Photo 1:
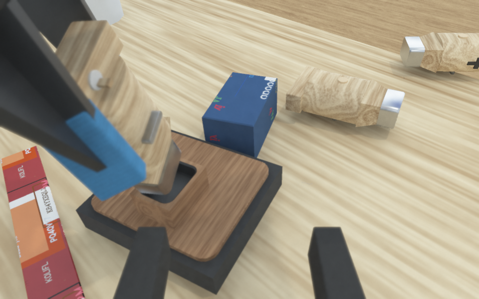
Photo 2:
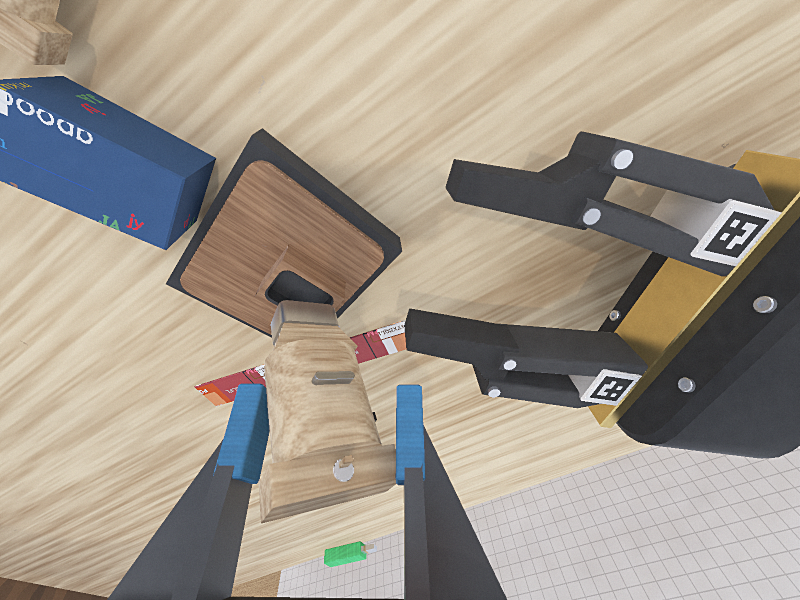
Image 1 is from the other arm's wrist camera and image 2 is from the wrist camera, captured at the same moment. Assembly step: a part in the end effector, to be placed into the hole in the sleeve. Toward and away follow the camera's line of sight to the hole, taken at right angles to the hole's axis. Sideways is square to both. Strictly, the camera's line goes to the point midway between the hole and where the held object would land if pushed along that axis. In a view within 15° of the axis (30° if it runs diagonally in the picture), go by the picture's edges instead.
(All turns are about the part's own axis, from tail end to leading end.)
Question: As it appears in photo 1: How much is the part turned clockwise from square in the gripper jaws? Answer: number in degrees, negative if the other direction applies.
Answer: +29.4

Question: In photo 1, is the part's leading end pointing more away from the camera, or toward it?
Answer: Away
